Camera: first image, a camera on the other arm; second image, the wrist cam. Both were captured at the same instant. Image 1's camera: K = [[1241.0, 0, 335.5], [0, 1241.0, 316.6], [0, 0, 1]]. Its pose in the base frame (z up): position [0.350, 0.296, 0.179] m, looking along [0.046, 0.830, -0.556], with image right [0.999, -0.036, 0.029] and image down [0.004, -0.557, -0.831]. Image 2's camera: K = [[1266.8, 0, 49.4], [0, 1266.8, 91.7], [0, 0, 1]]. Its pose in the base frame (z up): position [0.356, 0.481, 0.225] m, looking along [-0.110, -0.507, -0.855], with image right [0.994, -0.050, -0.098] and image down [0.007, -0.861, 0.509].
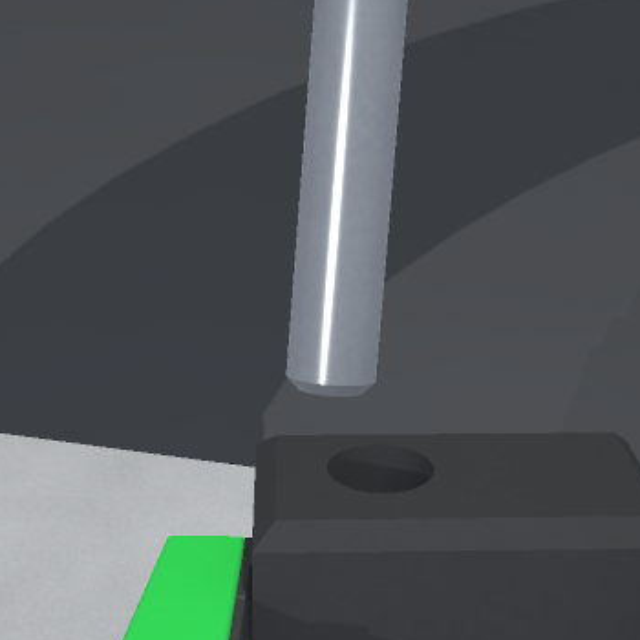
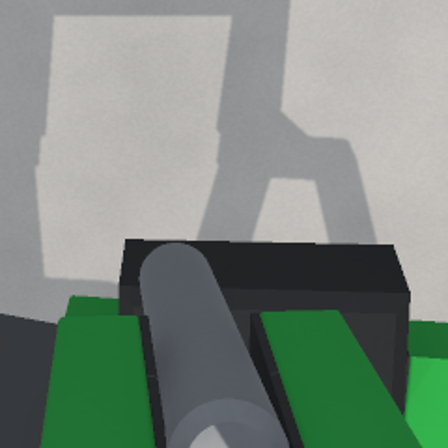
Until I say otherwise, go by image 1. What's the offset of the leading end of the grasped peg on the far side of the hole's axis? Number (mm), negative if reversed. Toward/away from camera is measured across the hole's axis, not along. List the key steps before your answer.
Image 1: tip at (330, 390), hole at (380, 467)
Image 2: tip at (175, 276), hole at (207, 359)
Let g be the gap along the axis, d the offset away from image 1's camera, and s the offset to the right in image 1
s ≈ -4.6 mm
In image 1 it looks 7.0 mm out along the axis: 0.89 g + 0.45 d + 0.01 s = 7.0
In image 2 it looks -9.3 mm out along the axis: 0.48 g - 0.88 d + 0.07 s = -9.3
Solving: g = 2.2 mm, d = 11.4 mm
Final answer: 11.4
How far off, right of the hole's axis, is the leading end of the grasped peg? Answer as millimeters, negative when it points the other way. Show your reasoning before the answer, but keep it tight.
Tip at (330, 390), hole at (380, 467)
Gap along the axis ≈ 2.1 mm
Pushed straight in, it lands at (329, 411)
Its miss has a component of 51.6 px left
Scale that way ≈ 11.24 px/mm
Offset = 51.6 / 11.24 = 4.6 mm
Final answer: -4.6
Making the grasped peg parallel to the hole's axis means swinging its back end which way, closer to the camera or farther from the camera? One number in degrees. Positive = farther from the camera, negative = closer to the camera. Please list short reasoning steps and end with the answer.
If it were straight, the grasped peg would be seen about 67° from end-on
It's seen about 80° from end-on
Its back end leans 80 - 67 = 13° farther from the camera, so its tip points closer to the camera
Final answer: -13
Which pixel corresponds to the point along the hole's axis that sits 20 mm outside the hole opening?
(386, 240)
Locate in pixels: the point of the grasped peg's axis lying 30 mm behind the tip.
(356, 63)
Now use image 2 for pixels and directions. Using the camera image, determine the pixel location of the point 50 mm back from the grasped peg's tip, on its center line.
(213, 407)
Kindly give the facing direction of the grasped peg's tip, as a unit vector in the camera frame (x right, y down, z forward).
[0.04, -0.06, 1.00]
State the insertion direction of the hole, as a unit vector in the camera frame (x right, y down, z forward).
[0.11, -0.29, 0.95]
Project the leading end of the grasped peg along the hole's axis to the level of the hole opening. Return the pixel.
(175, 268)
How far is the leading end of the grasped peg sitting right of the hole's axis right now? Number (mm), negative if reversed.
-4.0
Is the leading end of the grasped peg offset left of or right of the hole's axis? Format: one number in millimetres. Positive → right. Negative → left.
-4.0
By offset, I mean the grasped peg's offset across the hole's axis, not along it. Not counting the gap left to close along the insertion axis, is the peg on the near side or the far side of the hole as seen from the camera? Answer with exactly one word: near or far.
near
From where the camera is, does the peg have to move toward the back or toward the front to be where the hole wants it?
back
